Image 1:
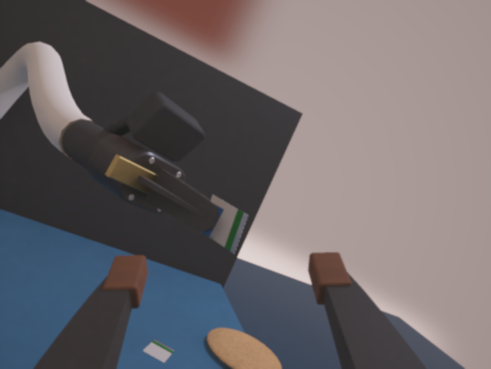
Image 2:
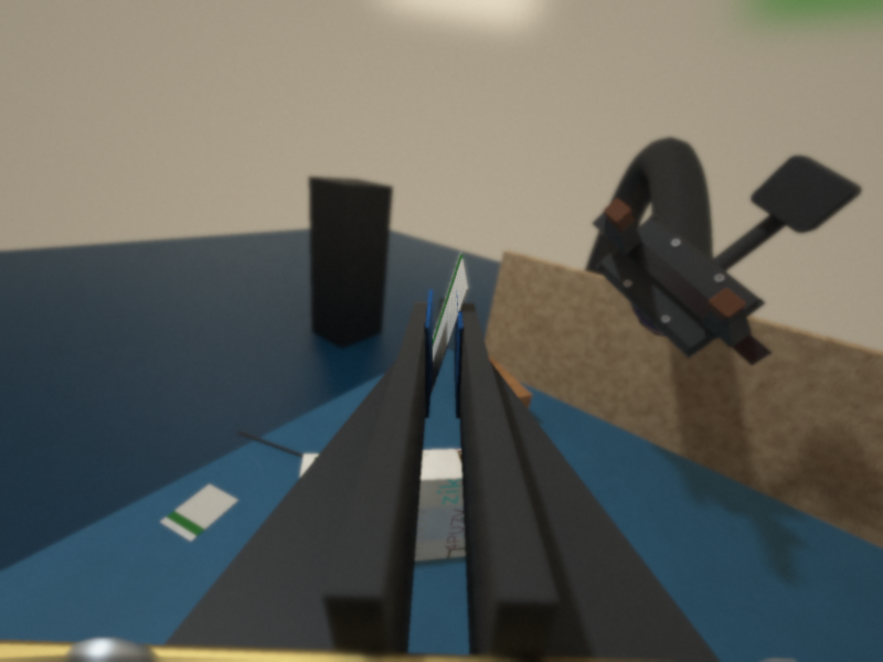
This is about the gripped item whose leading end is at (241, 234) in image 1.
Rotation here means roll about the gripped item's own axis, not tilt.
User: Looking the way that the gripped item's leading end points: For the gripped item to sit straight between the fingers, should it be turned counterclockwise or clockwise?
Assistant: counterclockwise
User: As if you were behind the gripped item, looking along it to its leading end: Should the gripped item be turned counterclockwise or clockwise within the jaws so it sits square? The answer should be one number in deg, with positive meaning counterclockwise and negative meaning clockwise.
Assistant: 16
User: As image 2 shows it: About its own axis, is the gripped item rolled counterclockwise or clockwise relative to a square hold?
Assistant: clockwise
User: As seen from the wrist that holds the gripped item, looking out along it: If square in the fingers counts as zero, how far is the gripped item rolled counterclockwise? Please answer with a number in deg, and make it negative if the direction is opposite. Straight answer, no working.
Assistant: -16
